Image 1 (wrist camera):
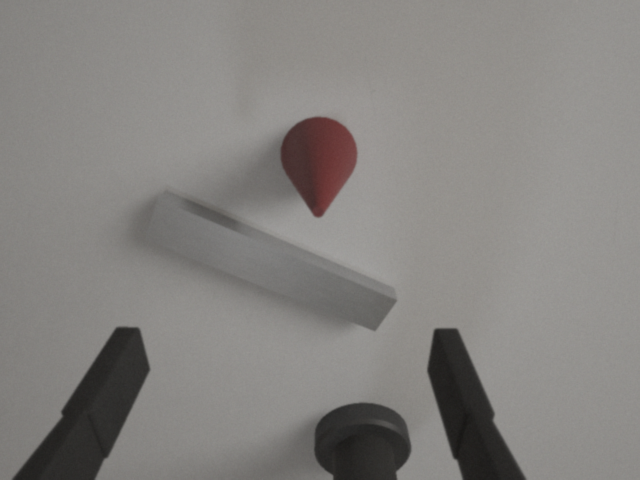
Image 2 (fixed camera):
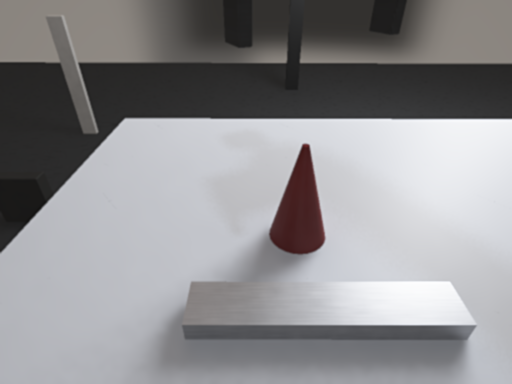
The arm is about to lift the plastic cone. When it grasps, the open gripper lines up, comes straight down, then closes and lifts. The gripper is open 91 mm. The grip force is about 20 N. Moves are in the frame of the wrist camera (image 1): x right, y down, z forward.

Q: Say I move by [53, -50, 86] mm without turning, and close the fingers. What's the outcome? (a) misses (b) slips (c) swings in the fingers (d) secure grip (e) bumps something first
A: e
